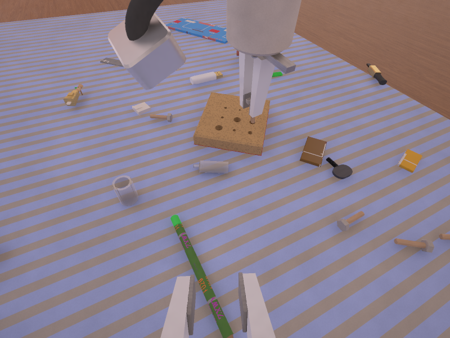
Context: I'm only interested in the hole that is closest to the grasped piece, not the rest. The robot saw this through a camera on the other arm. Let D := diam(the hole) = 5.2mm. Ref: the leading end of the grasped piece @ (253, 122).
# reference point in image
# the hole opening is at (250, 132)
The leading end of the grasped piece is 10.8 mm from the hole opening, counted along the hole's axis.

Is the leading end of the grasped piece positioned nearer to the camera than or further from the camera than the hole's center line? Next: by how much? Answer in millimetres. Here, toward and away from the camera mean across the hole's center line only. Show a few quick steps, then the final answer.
Leading end at (253, 122), hole at (250, 132)
Gap along the axis ≈ 10.8 mm
Pushed straight in, it lands at (252, 129)
Its miss has a component of 3.3 px further from the camera
Scale that way ≈ 0.6 px/mm
Offset = 3.3 / 0.6 = 5.5 mm
Final answer: Further, 5.5 mm
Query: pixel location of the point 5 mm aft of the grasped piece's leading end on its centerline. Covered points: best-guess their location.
(252, 118)
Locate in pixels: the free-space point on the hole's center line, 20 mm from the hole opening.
(251, 119)
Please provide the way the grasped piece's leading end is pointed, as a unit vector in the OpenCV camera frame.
[0.15, 0.80, 0.58]
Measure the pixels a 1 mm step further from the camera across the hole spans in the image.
0.6
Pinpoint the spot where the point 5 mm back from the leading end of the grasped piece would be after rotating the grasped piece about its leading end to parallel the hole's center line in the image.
(253, 119)
